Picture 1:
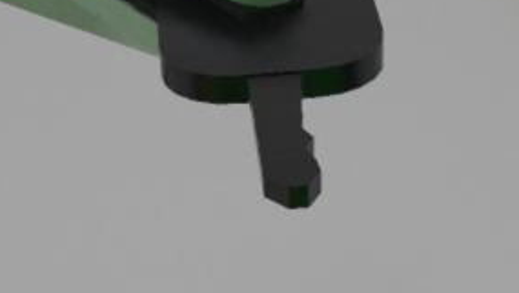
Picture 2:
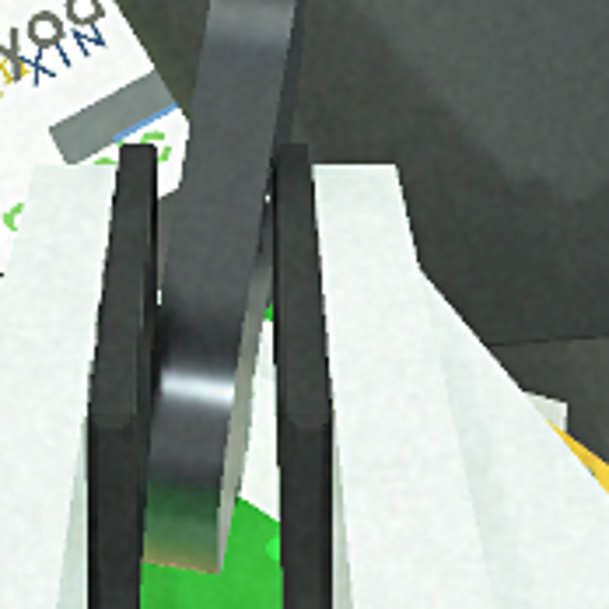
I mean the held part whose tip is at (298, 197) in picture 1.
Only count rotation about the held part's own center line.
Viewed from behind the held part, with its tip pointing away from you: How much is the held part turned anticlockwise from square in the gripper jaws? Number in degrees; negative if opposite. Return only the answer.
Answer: -9
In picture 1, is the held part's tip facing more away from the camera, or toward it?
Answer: toward
